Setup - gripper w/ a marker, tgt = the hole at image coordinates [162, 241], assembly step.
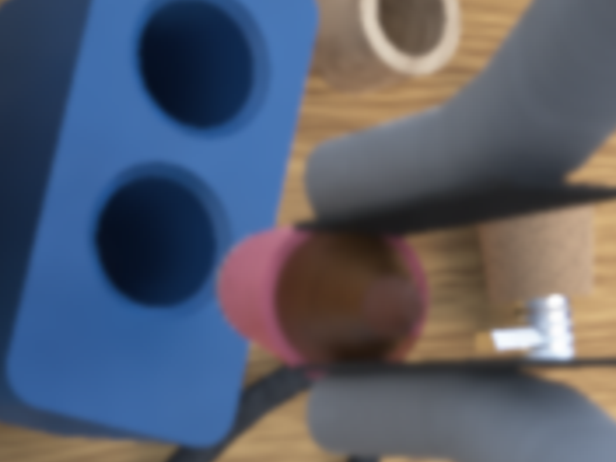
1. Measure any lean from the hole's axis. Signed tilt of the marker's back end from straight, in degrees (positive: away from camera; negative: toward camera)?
-24°
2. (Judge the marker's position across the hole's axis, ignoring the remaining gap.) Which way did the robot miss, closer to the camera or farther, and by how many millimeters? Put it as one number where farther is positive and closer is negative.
+8 mm
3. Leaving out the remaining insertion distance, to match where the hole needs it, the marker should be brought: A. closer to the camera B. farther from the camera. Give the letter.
A
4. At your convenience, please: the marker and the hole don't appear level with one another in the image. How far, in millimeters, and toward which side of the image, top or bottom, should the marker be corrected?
Toward the top, 9 mm
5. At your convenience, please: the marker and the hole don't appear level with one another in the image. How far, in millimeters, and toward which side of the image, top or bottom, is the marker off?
Toward the bottom, 9 mm
